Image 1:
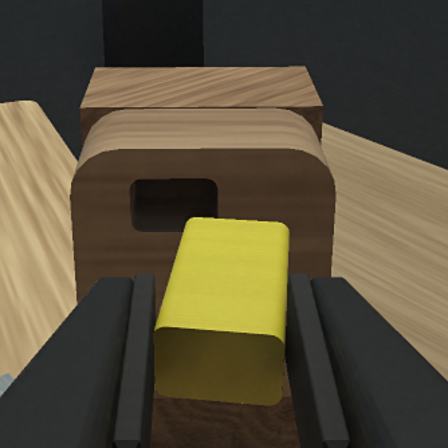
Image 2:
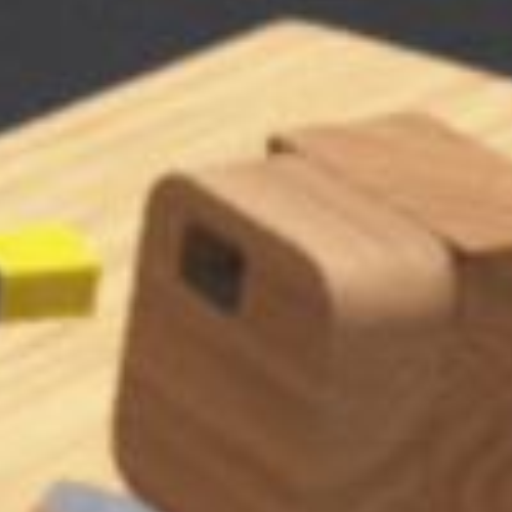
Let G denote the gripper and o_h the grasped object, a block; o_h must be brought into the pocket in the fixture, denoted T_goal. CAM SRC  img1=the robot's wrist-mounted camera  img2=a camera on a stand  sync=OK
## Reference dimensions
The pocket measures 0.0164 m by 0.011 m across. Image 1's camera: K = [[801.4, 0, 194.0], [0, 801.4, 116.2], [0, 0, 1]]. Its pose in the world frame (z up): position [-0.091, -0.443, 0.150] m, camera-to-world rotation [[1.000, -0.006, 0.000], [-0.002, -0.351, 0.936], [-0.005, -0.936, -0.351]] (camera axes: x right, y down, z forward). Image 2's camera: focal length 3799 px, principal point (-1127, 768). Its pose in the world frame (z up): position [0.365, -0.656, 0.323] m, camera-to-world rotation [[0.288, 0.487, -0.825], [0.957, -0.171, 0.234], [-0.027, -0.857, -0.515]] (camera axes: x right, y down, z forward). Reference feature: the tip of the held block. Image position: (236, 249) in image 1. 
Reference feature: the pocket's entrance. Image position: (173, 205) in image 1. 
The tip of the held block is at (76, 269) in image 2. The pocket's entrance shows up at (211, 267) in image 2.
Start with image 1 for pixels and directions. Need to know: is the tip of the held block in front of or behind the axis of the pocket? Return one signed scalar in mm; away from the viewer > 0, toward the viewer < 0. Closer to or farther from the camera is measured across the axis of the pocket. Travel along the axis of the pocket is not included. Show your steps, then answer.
Image 1: leading end at (236, 249), pocket at (173, 205)
Image 2: leading end at (76, 269), pocket at (211, 267)
Let g be the gap along the axis, d the offset away from image 1's camera, and s the offset to the right in image 1
s ≈ 10.1 mm
In image 1 it looks 6.0 mm out along the axis: 0.45 g + 0.89 d - 0.07 s = 6.0
In image 2 it looks 18.7 mm out along the axis: 0.83 g + 0.25 d - 0.5 s = 18.7
Solving: g = 31.1 mm, d = -8.2 mm
Final answer: -8.2
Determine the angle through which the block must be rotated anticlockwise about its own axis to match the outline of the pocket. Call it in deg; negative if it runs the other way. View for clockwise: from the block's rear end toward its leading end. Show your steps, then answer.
Across its leading end, its midline runs from (185, 246) to (288, 253)
Matched to the pocket, that would run from (185, 246) to (288, 252)
So it's rolled about 0°
Final answer: 0
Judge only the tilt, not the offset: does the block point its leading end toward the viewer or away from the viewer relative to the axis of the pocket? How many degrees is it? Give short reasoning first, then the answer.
Leading end at (236, 249)
20 mm back along its center line: (223, 330)
If it were straight, that would be at (244, 331)
The difference has a component of 0.9 px toward the viewer
At about 6.83 px/mm, that's 0.9 / 6.83 = 0.1 mm
Its rear end leans asin(0.1 / 20) = 0° that way
Final answer: 0°
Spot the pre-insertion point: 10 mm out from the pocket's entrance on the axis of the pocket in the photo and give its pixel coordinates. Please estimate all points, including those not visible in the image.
(172, 231)
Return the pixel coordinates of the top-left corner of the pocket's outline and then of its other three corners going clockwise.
(129, 178), (217, 178), (217, 231), (131, 232)
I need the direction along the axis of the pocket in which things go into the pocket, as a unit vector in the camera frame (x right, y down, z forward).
[0.00, -0.35, 0.94]
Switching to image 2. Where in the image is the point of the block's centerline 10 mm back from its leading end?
(12, 275)
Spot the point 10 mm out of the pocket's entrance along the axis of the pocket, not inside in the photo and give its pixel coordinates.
(154, 276)
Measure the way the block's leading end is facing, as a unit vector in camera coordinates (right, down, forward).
[0.99, -0.10, 0.12]
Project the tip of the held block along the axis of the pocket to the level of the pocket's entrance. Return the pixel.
(258, 240)
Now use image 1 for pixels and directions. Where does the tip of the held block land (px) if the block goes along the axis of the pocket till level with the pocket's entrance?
(227, 163)
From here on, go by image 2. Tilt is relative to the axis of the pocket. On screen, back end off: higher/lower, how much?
Higher, 4°
